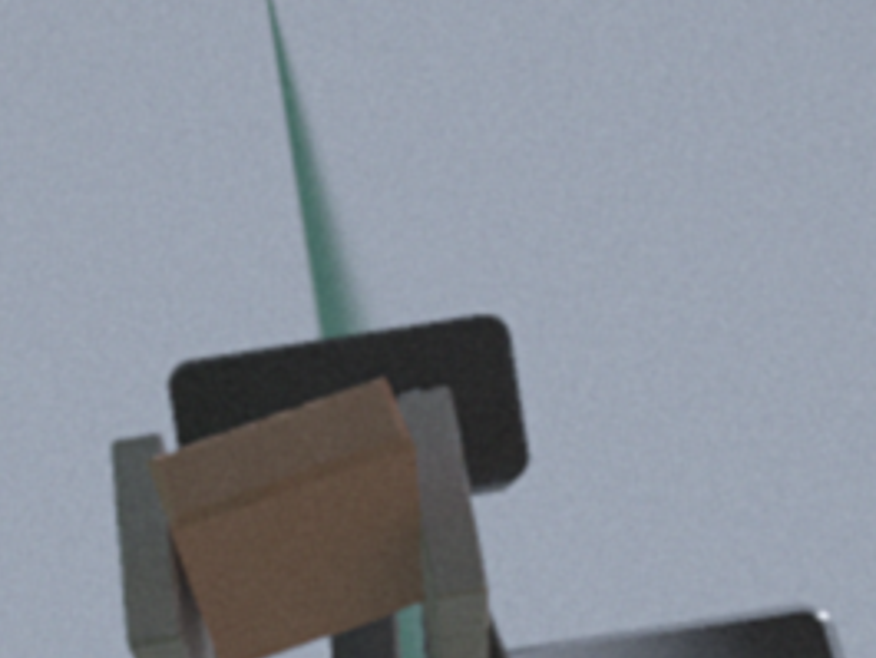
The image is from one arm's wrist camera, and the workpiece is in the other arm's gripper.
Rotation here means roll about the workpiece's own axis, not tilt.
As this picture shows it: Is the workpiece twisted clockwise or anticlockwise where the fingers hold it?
anticlockwise
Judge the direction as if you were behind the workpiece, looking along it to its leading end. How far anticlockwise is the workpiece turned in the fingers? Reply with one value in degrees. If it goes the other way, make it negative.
-12
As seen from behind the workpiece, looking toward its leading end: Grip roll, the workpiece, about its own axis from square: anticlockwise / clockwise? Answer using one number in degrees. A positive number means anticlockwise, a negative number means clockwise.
-12
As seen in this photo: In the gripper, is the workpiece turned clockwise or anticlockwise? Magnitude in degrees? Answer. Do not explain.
anticlockwise, 12°
